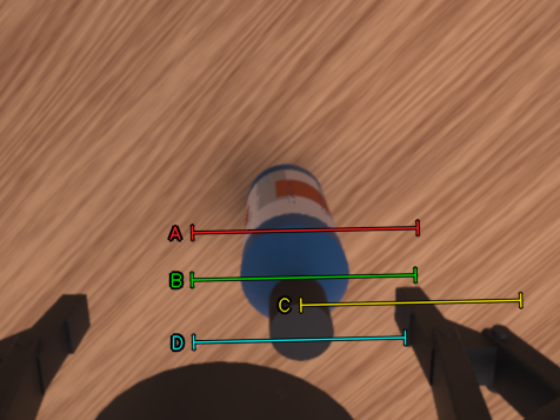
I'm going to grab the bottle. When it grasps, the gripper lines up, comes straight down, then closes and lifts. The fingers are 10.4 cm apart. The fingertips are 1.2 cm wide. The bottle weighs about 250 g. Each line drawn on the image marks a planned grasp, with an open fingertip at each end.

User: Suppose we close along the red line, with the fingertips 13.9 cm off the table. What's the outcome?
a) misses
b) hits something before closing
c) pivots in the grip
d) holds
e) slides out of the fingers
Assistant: a
